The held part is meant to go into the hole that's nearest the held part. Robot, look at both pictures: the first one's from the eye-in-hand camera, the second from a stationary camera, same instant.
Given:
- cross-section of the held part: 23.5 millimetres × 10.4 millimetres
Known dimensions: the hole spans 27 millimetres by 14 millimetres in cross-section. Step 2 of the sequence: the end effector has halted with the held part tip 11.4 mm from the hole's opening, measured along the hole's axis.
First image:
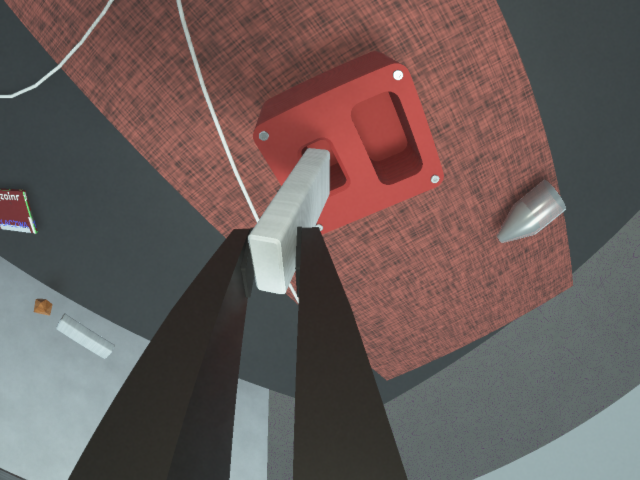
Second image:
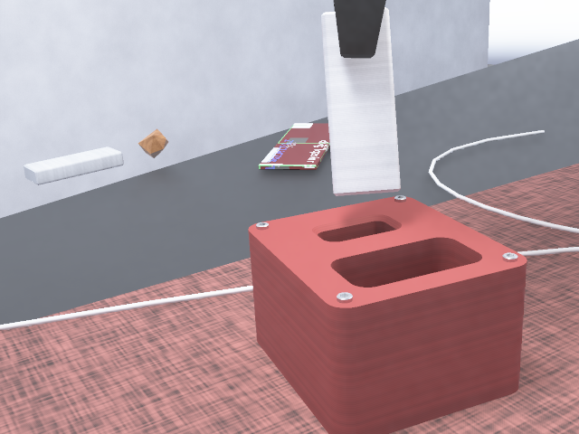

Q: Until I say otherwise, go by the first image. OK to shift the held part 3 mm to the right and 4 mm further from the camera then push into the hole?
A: Not yet. Tilt the held part's tail end 18° to the right, pivoting on its tip. Turn it 25° anticlockwise, as seen from its tail end. Then make that move, and push it straight in.
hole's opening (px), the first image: (324, 168)
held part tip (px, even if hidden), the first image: (318, 172)
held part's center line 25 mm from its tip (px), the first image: (302, 201)
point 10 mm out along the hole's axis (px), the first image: (326, 178)
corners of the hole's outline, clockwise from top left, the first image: (298, 151), (325, 138), (349, 184), (323, 196)
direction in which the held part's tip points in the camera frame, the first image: [0.25, -0.61, 0.75]
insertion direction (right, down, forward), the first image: [-0.06, -0.60, 0.80]
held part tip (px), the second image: (366, 193)
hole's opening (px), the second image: (356, 227)
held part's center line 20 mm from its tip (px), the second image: (362, 137)
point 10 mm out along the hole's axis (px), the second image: (356, 201)
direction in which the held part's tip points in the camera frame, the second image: [0.07, 1.00, 0.04]
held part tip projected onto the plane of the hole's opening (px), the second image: (367, 223)
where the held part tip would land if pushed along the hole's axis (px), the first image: (317, 161)
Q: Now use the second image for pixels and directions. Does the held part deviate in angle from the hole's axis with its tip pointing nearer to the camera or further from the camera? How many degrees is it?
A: 18° nearer
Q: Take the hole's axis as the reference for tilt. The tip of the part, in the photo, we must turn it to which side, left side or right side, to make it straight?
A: left
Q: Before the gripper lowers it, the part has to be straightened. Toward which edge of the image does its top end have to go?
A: Right
